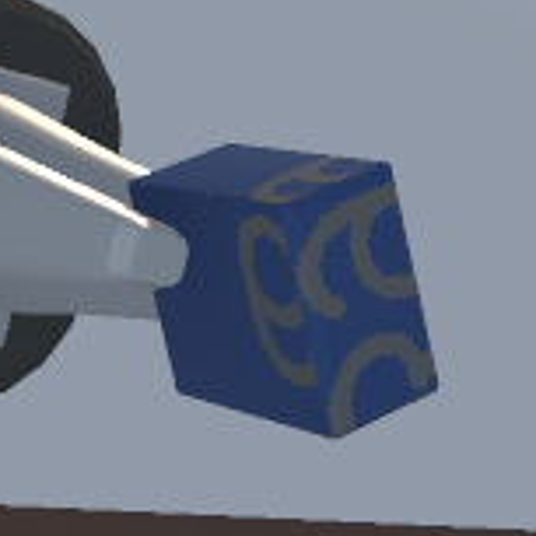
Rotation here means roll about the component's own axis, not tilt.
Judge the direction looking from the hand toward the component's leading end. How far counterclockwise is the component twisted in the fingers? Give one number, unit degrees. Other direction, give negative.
-31
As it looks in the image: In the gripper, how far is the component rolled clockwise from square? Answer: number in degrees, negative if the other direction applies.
-31
